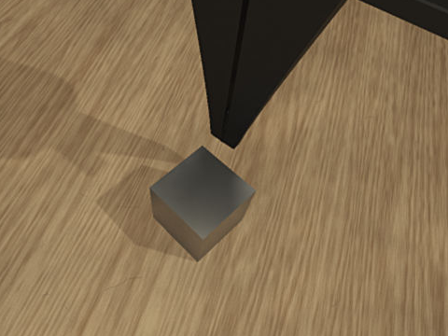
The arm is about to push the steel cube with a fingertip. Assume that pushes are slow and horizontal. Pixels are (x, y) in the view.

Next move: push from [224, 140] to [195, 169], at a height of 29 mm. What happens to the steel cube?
It slides, and turns counterclockwise by about 10° (seen from above).
